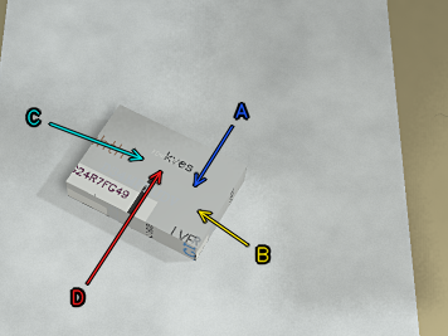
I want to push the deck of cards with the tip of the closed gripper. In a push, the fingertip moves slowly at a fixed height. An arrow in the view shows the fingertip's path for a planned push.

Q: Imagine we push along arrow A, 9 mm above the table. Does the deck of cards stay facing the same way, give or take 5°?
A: No.
